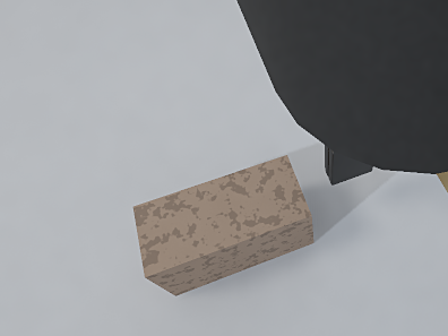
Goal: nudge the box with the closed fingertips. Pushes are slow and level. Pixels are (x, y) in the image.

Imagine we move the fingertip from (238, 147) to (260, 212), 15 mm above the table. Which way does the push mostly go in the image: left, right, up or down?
down

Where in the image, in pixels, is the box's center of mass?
(230, 226)

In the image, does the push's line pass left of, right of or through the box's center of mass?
Right of it

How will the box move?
It slides, and turns clockwise by about 20° (seen from above).
